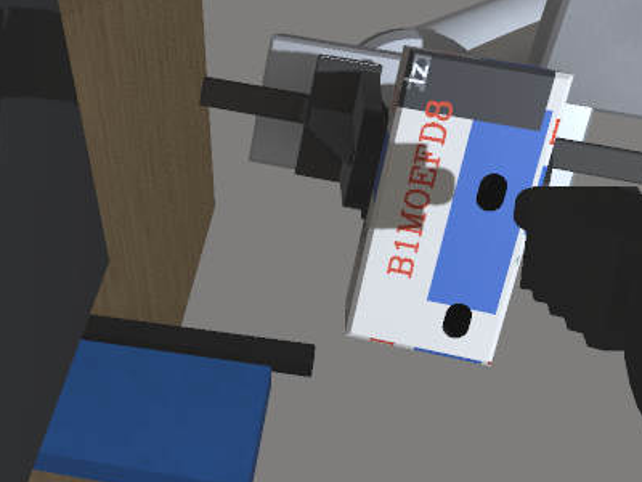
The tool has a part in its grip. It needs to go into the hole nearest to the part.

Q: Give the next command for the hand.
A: Tilt the part's back end 11.1 deg left, pivoting on its leading end. Roll it 8.9 deg clockwise, as seen from its back end. Move the part 3.2 mm left. Then guide it straight in.
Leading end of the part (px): (527, 207)
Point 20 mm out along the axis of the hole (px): (511, 216)
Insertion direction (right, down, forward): [0.20, -0.27, 0.94]
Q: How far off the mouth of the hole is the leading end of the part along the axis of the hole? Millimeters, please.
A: Can't tell exactly when looking along the axis: about 8 to 25 mm. A side view would help.
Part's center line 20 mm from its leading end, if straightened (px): (555, 237)
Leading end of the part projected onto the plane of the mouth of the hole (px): (511, 190)
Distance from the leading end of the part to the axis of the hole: 3.2 mm
